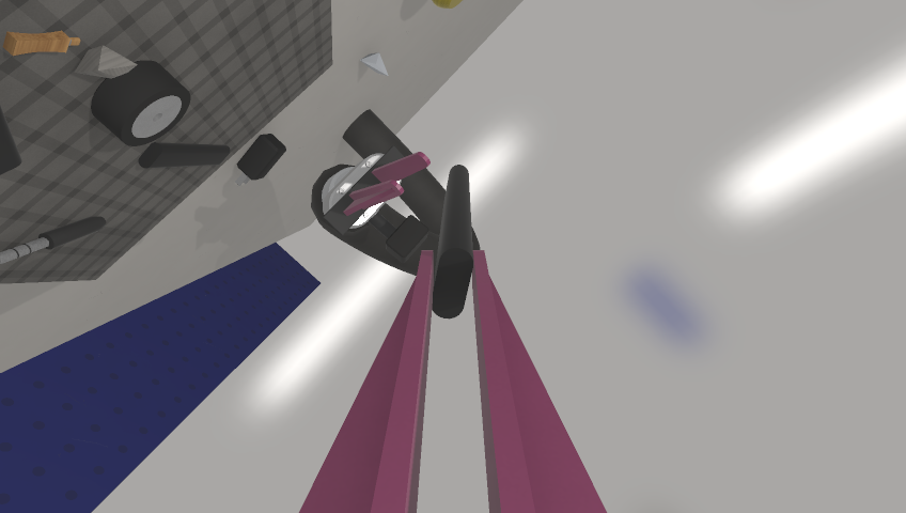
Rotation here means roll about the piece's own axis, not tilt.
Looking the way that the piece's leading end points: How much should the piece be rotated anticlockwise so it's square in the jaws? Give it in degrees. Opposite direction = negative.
11
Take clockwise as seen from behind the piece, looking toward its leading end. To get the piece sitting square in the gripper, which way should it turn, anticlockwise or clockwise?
anticlockwise
